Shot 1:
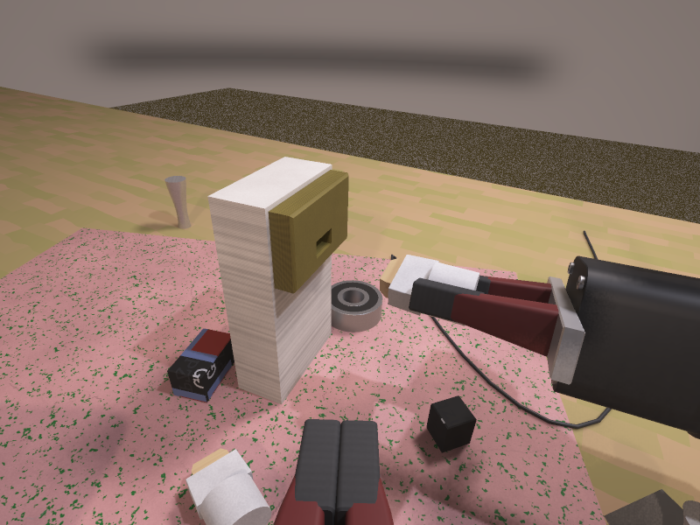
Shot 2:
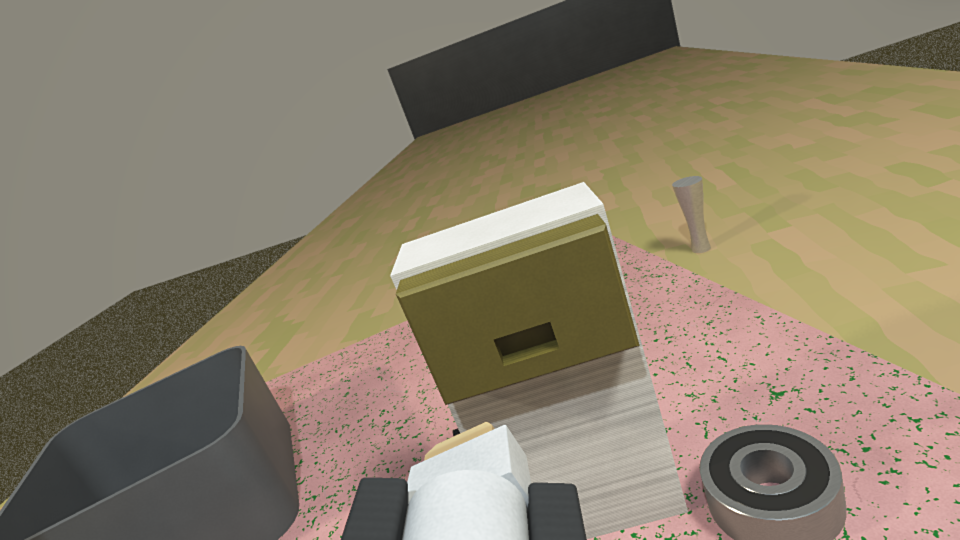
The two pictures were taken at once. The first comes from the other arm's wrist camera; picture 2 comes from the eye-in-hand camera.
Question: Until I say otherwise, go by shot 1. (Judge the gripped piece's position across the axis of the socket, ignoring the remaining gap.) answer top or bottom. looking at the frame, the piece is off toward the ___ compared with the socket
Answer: bottom
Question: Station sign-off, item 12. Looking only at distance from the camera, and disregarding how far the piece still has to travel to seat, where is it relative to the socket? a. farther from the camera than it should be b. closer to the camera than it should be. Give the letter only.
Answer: b
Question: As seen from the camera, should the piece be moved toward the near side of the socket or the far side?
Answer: far
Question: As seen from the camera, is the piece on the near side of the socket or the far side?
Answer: near
